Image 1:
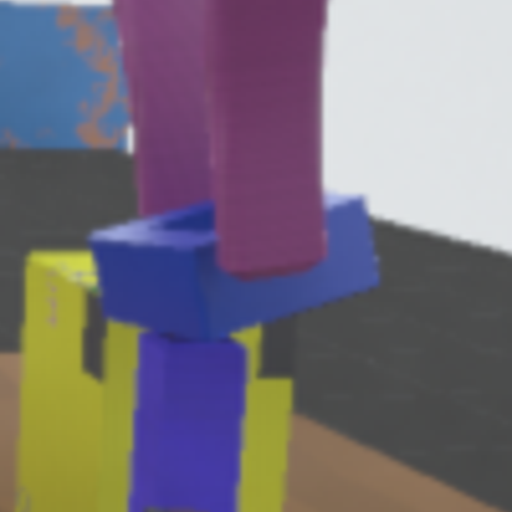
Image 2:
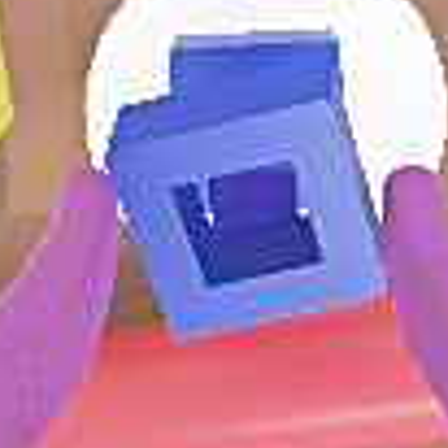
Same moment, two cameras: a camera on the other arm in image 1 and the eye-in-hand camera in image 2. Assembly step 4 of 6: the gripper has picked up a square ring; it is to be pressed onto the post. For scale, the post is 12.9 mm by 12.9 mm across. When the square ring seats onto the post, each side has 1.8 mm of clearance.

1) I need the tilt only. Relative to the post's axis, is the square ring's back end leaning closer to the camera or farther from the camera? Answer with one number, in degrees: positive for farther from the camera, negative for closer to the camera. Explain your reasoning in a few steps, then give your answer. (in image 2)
Leading end at (252, 174)
10 mm back along its center line: (249, 212)
If it were straight, that would be at (251, 195)
The difference has a component of 17.5 px farther from the camera
At about 7.17 px/mm, that's 17.5 / 7.17 = 2.4 mm
Its back end leans asin(2.4 / 10) = 14° that way, so its leading end points closer to the camera
Answer: 14

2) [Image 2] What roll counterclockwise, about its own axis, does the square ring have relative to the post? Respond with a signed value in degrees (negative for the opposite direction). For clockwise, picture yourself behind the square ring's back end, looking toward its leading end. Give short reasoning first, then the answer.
Across its leading end, its midline runs from (149, 199) to (358, 149)
Matched to the post, that would run from (144, 178) to (362, 170)
So it's rolled about 13° counterclockwise
Answer: 13

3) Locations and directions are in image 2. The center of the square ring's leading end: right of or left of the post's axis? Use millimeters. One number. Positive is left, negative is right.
0.5

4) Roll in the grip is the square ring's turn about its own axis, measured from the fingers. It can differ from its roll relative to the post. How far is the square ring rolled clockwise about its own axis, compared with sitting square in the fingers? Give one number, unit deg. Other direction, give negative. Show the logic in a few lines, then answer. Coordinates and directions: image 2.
Across its leading end, its midline runs from (149, 199) to (358, 149)
Square in the fingers, that would run from (143, 173) to (362, 176)
So it's rolled about 16° counterclockwise
Answer: -16

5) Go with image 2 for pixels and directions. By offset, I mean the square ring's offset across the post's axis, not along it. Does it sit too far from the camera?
No.

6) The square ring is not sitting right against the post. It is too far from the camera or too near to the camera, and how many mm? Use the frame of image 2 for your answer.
Too near to the camera, by 6.4 mm.
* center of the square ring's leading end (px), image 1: (237, 303)
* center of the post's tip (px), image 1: (193, 334)
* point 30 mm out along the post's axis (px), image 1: (207, 133)
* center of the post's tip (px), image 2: (254, 208)
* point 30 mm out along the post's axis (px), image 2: (250, 281)
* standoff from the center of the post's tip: 4.9 mm
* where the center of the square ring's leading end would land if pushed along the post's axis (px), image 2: (253, 165)
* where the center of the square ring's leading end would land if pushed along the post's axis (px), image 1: (234, 334)
